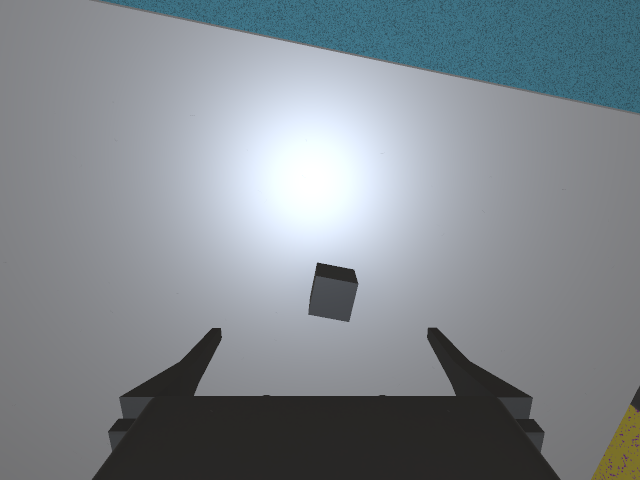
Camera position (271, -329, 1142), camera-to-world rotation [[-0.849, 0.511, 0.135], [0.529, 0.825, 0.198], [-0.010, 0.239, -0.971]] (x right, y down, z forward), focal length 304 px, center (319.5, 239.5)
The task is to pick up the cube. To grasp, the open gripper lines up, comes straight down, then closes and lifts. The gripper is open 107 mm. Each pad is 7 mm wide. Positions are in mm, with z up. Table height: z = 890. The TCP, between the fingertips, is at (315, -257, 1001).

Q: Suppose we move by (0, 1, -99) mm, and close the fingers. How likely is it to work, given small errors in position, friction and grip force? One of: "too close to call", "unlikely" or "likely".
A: too close to call

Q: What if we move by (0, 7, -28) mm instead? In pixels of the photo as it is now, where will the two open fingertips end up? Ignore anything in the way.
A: (242, 316) and (417, 316)

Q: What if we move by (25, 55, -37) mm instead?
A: (256, 383) and (413, 383)

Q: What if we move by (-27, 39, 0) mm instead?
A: (305, 365) and (506, 365)

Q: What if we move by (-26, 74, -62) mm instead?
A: (334, 347) and (476, 347)

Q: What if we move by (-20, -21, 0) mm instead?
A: (228, 282) and (443, 281)

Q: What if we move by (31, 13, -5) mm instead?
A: (193, 371) and (385, 371)

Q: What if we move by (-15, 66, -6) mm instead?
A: (313, 401) and (500, 401)

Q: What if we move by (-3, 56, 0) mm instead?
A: (285, 407) and (478, 408)
